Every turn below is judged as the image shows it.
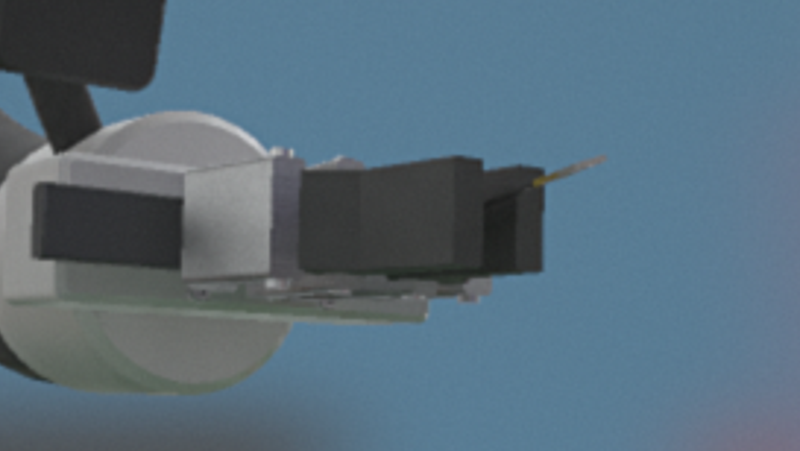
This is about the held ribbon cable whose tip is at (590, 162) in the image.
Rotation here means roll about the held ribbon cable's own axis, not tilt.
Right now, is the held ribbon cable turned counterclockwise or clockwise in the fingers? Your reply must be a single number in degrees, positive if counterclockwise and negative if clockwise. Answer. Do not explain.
19
